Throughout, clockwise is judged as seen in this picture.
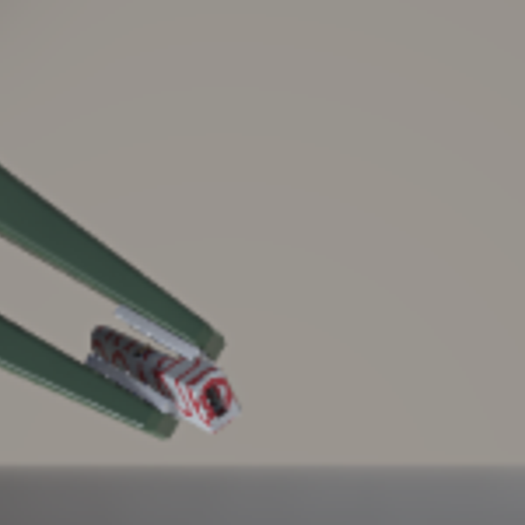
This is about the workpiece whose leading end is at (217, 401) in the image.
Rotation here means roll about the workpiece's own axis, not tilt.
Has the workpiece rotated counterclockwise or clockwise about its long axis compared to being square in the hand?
Clockwise

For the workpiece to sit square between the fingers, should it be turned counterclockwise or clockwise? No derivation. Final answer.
Counterclockwise
